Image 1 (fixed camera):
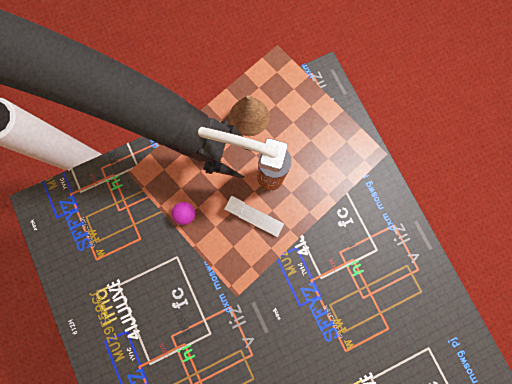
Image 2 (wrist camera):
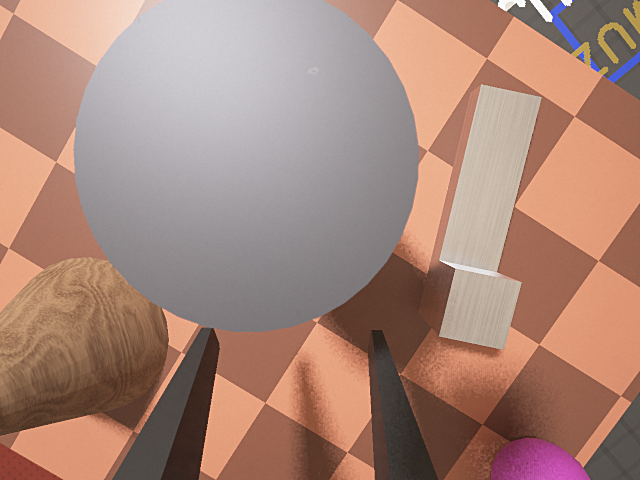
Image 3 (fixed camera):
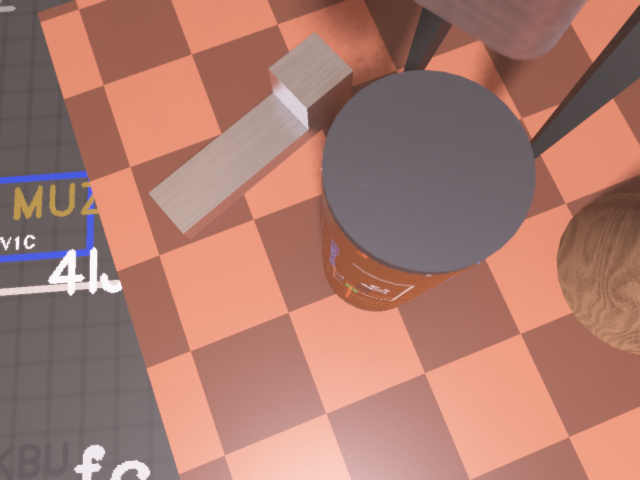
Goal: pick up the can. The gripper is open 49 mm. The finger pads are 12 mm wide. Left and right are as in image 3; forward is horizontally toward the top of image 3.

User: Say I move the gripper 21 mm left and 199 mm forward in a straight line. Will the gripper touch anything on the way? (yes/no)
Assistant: no
